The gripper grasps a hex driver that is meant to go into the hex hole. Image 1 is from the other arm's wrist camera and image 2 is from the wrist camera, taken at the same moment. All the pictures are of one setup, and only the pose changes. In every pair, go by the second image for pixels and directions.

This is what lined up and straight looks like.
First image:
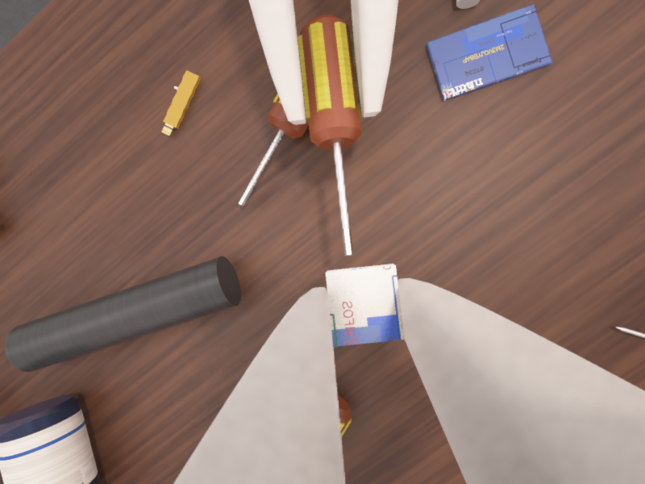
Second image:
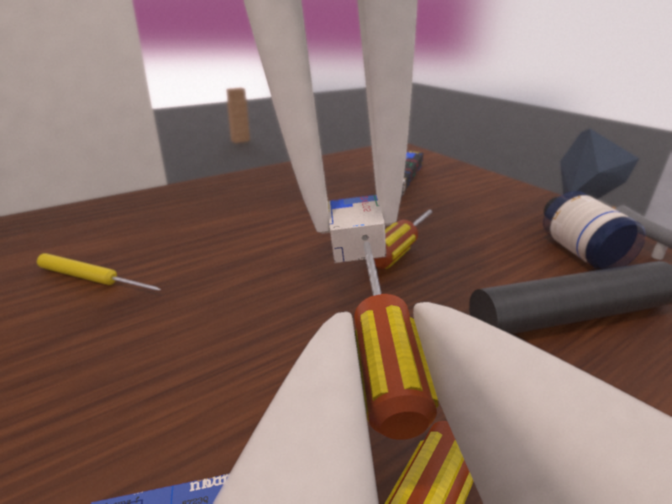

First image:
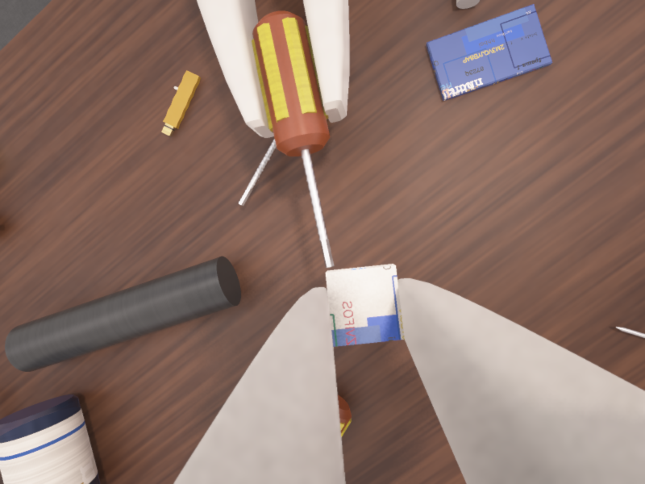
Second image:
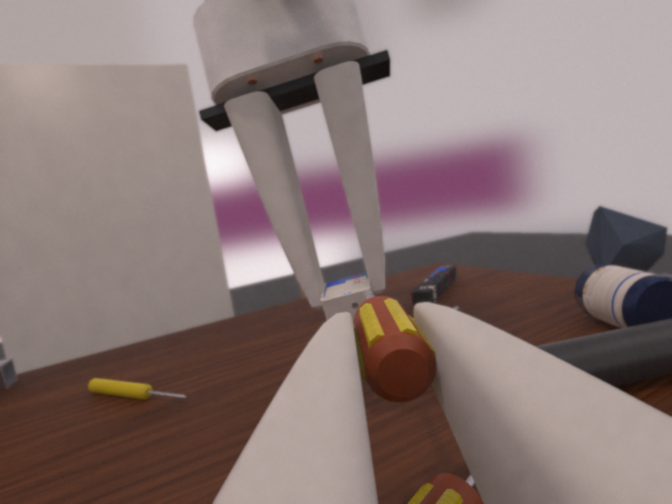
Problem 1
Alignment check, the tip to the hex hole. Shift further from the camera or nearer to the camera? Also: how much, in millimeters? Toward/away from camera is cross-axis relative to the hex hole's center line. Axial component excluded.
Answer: 7.1 mm further
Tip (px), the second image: (367, 292)

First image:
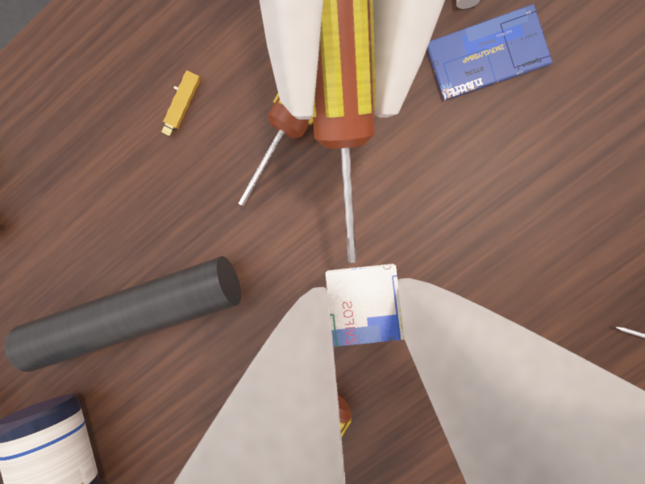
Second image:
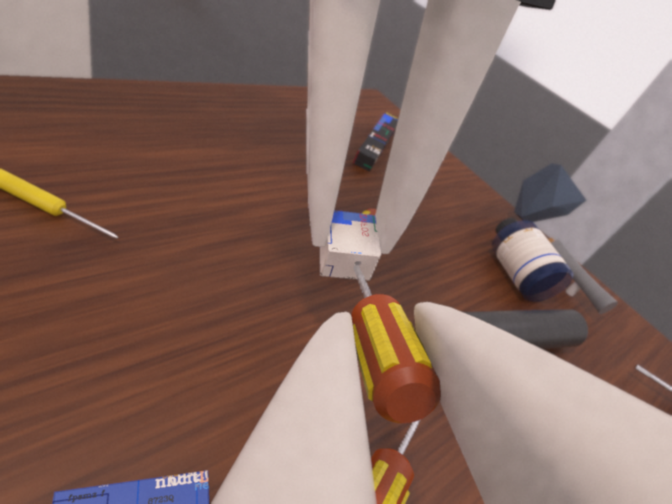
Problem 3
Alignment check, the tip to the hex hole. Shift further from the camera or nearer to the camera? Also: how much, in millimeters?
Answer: 0.3 mm further
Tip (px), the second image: (356, 267)

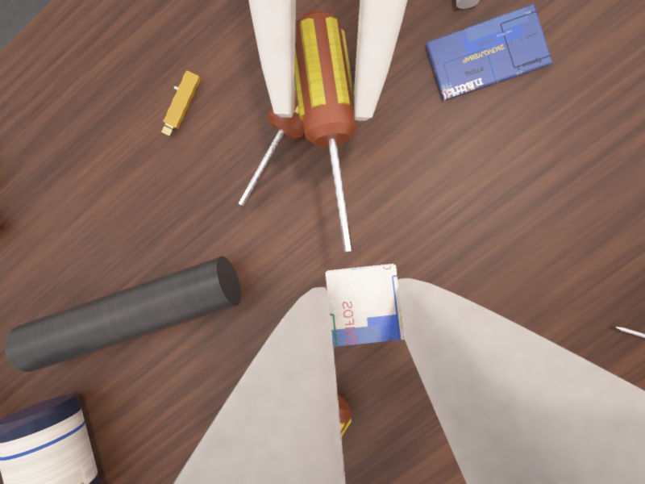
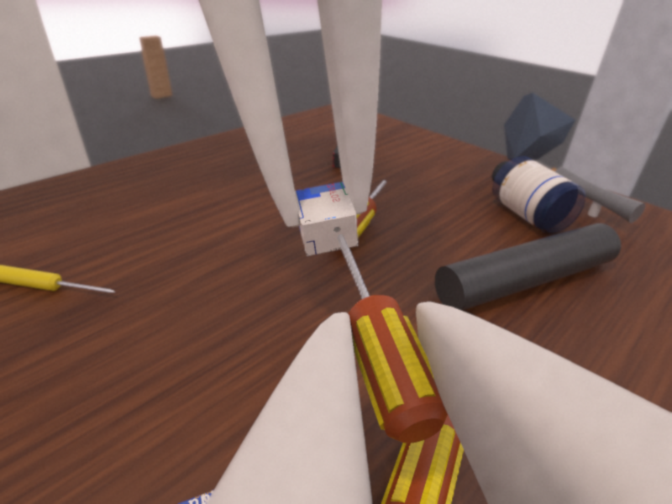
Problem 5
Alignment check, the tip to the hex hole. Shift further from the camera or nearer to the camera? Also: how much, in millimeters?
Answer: 1.0 mm further
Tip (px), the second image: (340, 236)
